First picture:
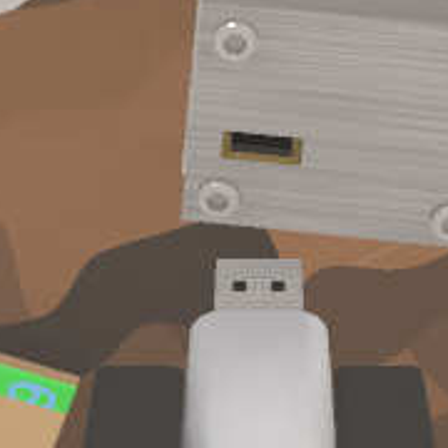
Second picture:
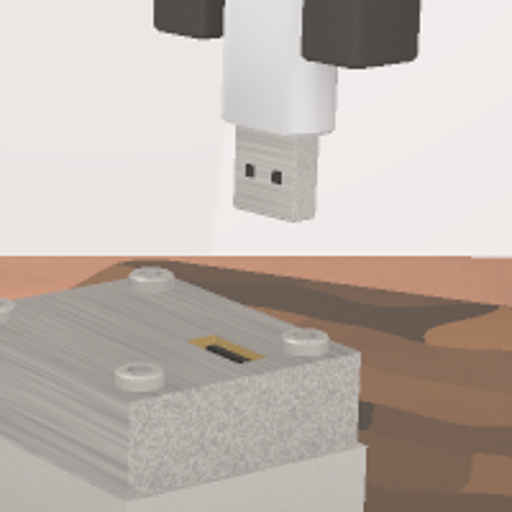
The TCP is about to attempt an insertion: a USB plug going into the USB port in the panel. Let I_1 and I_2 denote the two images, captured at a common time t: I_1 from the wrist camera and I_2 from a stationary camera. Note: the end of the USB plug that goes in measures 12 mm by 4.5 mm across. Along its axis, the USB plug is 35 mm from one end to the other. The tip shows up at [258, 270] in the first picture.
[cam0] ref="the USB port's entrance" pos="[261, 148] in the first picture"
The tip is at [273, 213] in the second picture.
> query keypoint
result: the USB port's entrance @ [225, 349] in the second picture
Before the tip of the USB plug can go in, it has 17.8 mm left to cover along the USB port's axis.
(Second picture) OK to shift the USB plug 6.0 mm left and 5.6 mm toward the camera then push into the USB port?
Not yet. Tilt the USB plug's back end 2 degrees toward the camera, pivoting on its tip. Twist it 6 degrees clockwise, as seen from its back end. Then make that move, and push it straight in.
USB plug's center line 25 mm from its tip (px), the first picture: [258, 413]
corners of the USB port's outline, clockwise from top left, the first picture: [223, 130], [304, 138], [300, 166], [220, 158]
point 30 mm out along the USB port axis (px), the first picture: [256, 281]
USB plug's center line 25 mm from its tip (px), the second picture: [281, 29]
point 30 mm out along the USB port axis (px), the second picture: [231, 134]
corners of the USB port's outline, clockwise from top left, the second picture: [184, 340], [213, 335], [267, 357], [238, 363]
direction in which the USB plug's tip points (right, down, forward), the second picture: [0.00, 0.93, 0.37]
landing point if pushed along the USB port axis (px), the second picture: [269, 337]
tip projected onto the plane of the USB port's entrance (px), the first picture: [261, 193]
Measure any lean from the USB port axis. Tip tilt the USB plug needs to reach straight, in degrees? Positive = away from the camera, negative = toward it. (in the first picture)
+2°
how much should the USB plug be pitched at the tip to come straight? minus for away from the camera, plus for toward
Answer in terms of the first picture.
-2°
